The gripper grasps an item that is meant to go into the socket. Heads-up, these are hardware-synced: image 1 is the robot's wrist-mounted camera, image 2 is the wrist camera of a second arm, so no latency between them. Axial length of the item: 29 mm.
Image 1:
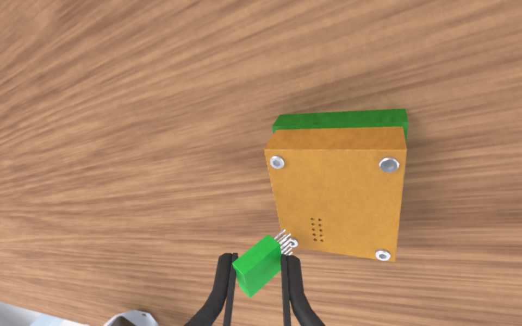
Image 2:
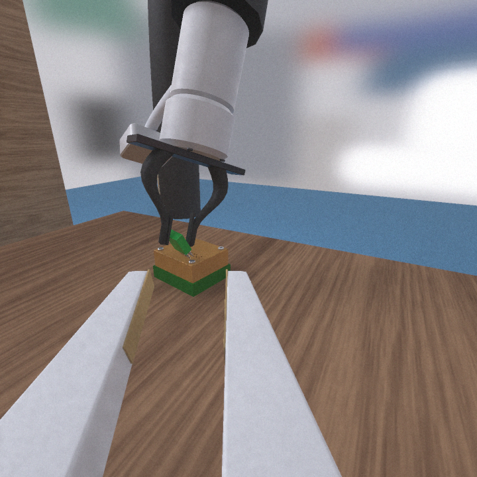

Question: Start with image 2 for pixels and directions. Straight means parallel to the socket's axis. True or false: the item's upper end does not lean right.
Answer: true

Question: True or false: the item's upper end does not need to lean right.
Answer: false

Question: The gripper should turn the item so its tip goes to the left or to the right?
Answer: So the tip goes to the left.

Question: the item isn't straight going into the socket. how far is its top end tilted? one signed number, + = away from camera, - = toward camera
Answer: -20°

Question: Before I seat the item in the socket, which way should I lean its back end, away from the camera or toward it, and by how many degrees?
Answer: Away from the camera, by 20 degrees.

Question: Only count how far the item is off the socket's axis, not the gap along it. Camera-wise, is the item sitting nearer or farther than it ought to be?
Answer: nearer

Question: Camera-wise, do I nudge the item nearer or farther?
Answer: farther

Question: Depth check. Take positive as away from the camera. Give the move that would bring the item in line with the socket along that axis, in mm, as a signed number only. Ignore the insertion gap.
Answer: +11.1

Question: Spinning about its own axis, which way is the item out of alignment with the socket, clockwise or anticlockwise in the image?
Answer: It's out clockwise.

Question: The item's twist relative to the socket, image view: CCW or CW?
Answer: CW

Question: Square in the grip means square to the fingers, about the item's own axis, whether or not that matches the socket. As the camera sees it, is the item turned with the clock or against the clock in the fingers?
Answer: against

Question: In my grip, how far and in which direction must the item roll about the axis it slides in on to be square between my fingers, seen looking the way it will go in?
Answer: 12° clockwise

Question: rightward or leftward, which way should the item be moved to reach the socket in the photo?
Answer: rightward
